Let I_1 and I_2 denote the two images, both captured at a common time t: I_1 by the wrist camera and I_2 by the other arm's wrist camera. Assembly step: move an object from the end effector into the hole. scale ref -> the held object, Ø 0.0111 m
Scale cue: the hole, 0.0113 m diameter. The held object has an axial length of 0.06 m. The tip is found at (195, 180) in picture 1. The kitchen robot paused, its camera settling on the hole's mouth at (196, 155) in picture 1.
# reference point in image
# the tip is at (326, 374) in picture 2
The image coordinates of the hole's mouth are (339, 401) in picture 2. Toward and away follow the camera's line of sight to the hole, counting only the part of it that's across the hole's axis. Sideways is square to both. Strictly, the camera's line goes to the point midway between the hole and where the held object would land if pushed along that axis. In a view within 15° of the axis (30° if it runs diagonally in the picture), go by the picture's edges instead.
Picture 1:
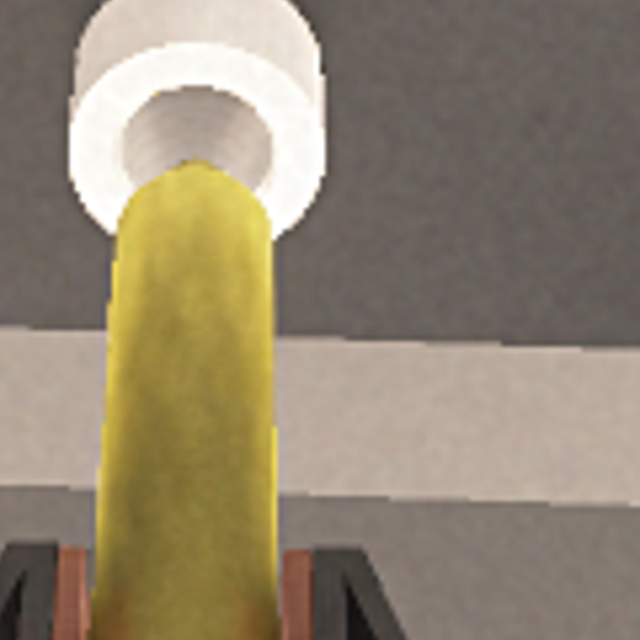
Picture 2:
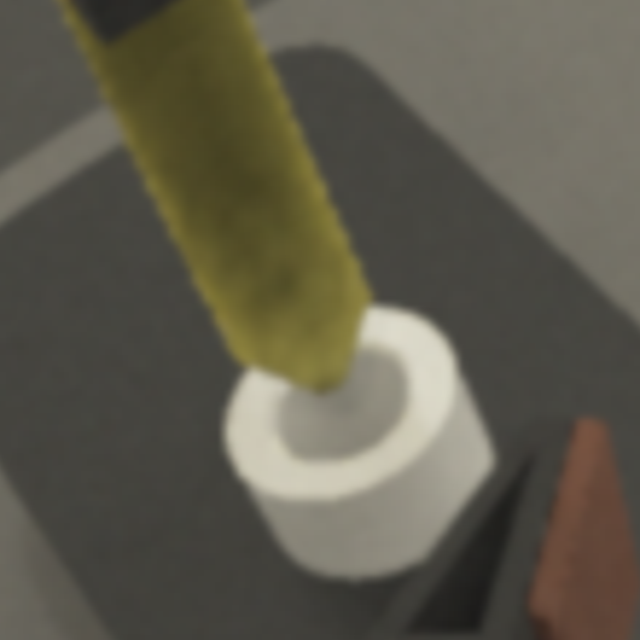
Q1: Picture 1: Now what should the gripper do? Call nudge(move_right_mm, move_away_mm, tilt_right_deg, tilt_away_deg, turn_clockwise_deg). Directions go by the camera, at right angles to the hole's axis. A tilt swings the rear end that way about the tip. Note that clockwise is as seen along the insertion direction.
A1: nudge(0.0, 0.0, 0, 0, 0)
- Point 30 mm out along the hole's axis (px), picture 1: (189, 426)
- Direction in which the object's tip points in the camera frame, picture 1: [0.02, -0.73, 0.69]
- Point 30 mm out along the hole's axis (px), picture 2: (206, 120)
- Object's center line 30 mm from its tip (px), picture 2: (191, 87)
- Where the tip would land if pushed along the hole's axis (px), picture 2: (339, 401)
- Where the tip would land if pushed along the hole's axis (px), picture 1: (196, 155)
